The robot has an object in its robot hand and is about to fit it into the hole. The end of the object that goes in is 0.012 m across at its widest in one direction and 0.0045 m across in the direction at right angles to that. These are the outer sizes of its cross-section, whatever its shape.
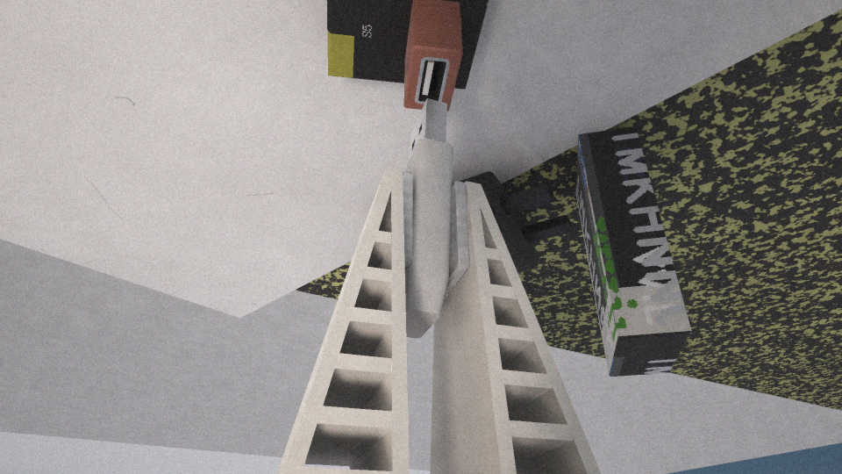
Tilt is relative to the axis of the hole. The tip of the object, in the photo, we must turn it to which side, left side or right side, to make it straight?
left
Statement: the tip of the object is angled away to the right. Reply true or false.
true
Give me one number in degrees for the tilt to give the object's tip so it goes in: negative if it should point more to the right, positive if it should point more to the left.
+3°
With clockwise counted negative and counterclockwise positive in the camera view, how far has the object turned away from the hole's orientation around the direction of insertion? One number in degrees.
-9°
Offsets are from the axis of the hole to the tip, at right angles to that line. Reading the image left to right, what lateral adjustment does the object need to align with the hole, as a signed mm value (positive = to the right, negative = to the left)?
+1 mm
